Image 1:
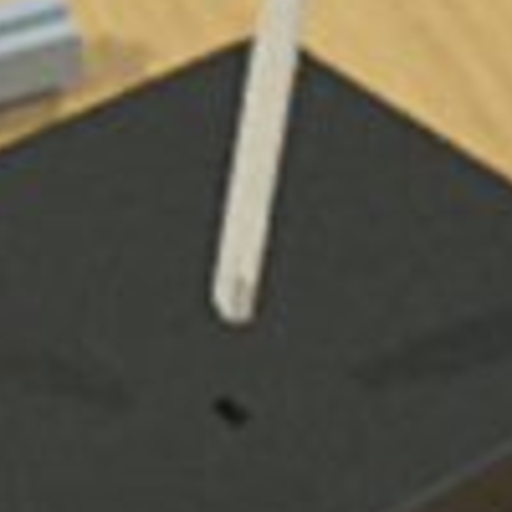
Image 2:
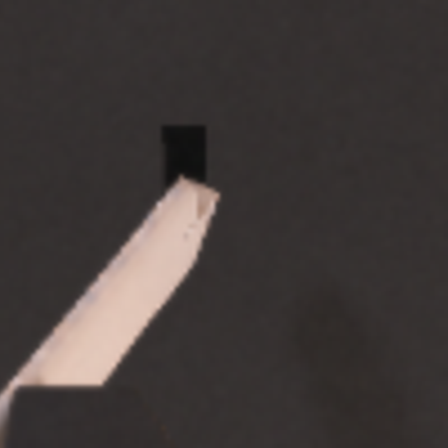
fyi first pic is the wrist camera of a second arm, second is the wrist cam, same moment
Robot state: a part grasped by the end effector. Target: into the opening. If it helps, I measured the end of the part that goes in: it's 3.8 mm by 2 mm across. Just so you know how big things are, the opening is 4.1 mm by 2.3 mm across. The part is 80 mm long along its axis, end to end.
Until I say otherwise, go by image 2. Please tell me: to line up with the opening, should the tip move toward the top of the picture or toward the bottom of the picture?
down
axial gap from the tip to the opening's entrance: 13.3 mm
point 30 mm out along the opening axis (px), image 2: (152, 342)
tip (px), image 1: (231, 309)
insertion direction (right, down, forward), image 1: [0.01, 0.77, 0.64]
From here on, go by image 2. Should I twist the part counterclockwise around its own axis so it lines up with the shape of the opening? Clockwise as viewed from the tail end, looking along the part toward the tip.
yes
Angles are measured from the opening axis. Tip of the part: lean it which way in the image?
Left
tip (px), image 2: (187, 219)
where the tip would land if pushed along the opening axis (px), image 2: (199, 150)
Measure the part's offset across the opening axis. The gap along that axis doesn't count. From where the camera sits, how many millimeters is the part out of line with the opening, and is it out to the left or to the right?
0.8 mm, to the right
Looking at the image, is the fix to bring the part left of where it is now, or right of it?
The fix is to bring it left.
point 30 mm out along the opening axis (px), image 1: (234, 150)
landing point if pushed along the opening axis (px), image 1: (229, 418)
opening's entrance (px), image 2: (184, 164)
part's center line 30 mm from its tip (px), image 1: (281, 11)
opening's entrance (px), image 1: (230, 411)
